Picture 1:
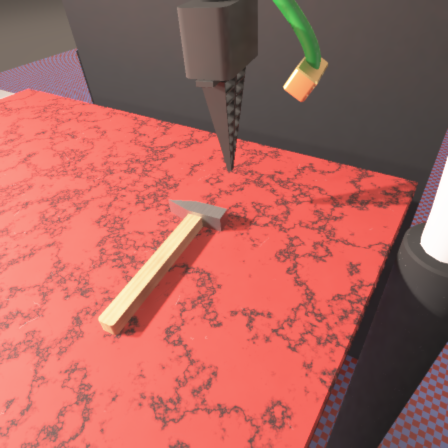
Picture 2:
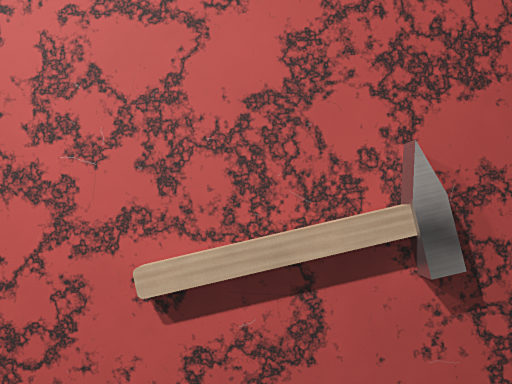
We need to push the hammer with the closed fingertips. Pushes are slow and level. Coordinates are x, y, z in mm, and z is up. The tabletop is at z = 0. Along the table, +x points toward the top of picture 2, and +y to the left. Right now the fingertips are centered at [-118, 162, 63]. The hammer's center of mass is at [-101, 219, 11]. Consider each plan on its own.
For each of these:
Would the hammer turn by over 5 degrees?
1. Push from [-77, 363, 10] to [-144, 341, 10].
Yes
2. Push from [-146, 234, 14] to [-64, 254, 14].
Yes
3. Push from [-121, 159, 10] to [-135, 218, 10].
Yes
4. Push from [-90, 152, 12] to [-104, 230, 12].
No
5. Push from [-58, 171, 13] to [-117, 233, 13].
No
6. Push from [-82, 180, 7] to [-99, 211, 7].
No
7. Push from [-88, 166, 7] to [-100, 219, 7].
No
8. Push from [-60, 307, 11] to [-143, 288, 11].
Yes
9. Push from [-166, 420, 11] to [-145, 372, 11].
No
